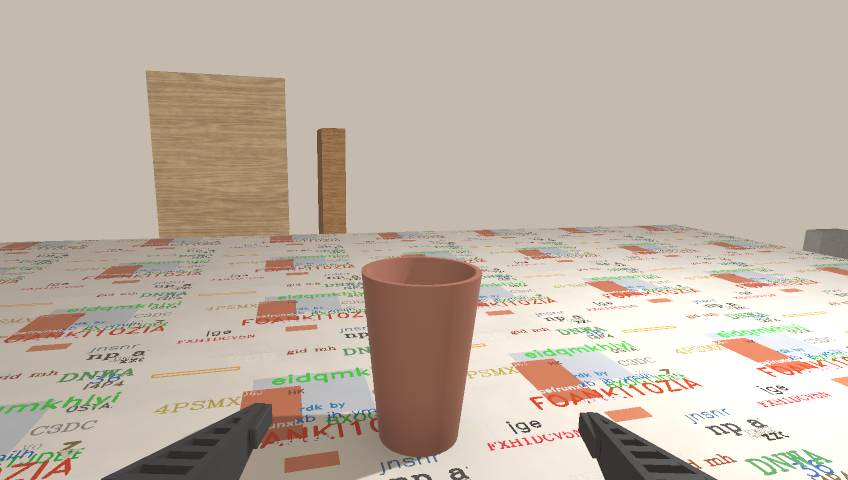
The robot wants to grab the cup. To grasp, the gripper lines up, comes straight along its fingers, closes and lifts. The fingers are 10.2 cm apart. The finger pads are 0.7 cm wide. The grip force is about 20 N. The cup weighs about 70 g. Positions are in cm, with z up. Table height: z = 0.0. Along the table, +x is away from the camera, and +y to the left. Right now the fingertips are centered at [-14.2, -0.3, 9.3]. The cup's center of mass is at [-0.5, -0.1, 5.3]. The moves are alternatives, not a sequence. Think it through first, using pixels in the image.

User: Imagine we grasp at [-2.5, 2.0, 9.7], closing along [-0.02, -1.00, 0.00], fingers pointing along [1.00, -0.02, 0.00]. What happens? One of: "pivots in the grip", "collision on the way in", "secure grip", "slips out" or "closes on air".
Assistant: Open fingertips: [294, 294] and [473, 299]
Their height above the table: 9.7 cm
Way in: clear.
The fingers overlap it by 1.6 cm from their tips.
They meet a corner or a slope.
That's too steep for friction to hold.
Answer: slips out

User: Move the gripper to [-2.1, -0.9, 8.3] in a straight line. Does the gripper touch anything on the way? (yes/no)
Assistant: Path of the gripper's tip: [425, 417] to [434, 319]
Height above the table: 9.3 cm to 8.3 cm
Nothing is in the way.
Answer: no
